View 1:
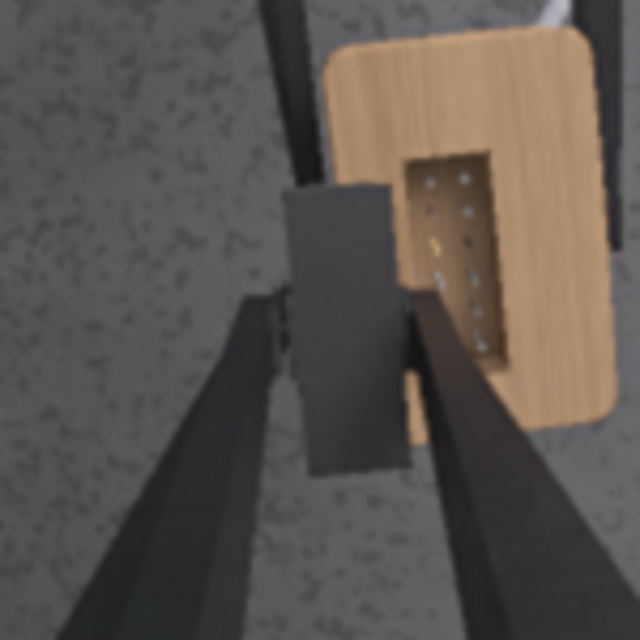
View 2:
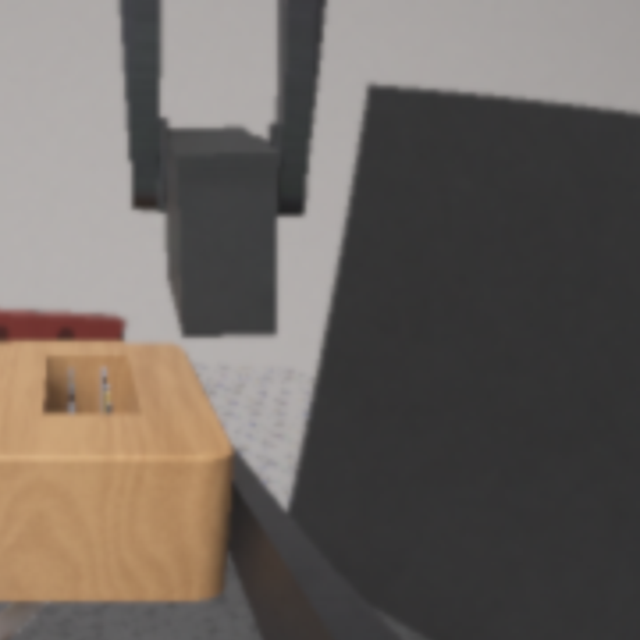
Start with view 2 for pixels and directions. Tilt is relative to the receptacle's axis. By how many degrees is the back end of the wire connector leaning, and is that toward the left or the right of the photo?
2.7°, toward the left.

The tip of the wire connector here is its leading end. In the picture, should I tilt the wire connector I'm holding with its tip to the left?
Yes

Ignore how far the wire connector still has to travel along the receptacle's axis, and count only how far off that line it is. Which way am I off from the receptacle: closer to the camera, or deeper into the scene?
Deeper into the scene.

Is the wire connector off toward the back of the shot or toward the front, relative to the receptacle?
Toward the back

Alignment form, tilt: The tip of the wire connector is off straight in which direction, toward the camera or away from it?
The tip is off straight by 5.2° away from the camera.

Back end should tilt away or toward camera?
away

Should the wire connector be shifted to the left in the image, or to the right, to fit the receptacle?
It should be shifted to the left.

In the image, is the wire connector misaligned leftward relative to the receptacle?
No

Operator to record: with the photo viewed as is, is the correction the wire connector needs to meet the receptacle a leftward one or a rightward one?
Leftward
